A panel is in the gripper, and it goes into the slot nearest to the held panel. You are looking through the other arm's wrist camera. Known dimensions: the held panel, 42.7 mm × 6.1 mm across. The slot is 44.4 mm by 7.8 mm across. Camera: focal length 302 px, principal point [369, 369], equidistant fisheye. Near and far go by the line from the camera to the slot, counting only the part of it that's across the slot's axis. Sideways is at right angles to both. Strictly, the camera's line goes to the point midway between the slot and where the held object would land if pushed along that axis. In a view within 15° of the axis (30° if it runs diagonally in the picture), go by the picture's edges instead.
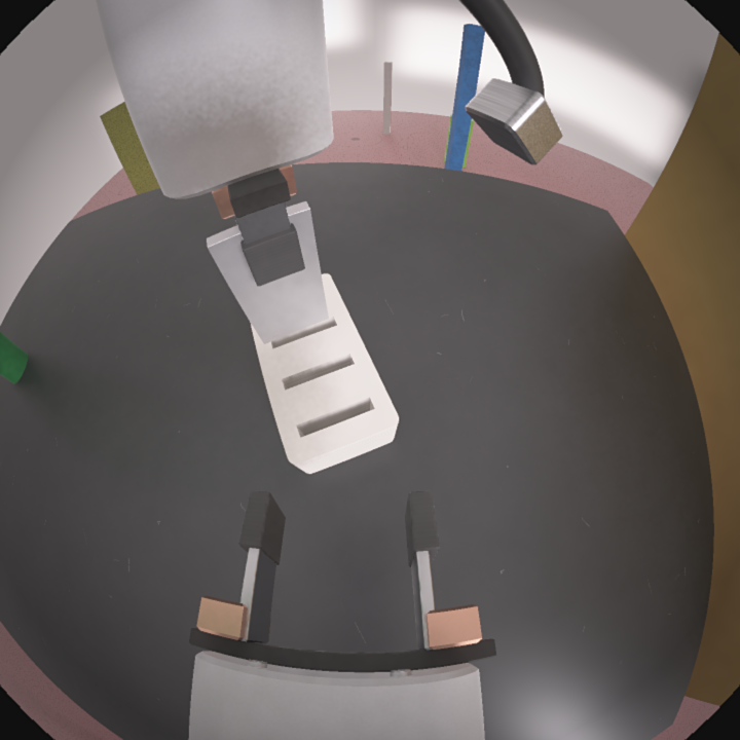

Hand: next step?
Swing the panel's top 5 degrees away from the camera, pivoting on its tip. Move the panel 3.9 mm right and 2.2 mm away from the camera. Then guide it straight in.

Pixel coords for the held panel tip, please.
[295, 327]

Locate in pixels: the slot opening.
[303, 332]

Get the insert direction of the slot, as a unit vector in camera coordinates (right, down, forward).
[0.01, 0.45, 0.89]

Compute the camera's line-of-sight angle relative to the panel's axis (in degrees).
33 degrees

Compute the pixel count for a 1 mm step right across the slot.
1.5

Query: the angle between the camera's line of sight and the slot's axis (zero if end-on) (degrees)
36 degrees

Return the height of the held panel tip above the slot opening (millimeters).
10.7 mm

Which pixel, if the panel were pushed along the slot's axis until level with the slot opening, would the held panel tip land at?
[298, 337]

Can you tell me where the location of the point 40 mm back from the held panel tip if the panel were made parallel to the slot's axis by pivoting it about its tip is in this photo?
[279, 283]
